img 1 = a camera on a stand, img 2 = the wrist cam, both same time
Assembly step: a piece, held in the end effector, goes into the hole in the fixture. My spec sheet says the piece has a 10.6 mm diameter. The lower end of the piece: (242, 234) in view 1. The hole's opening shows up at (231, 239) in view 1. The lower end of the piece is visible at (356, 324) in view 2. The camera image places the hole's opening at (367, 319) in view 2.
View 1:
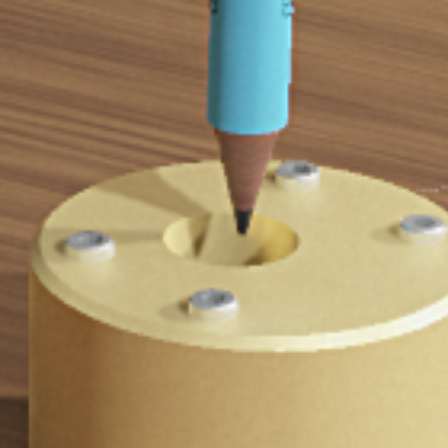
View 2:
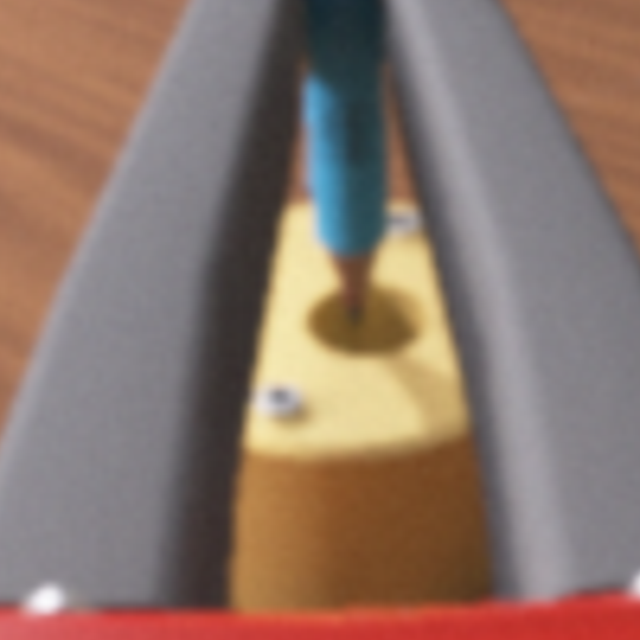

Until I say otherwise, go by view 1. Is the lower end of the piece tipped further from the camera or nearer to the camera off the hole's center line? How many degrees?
0°
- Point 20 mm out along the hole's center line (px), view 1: (236, 96)
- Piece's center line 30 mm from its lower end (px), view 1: (250, 18)
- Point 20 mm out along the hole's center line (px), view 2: (363, 206)
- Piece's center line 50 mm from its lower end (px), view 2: (344, 18)
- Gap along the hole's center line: 0.2 mm
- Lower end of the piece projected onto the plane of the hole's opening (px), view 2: (356, 324)
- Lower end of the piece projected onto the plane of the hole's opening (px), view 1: (242, 235)
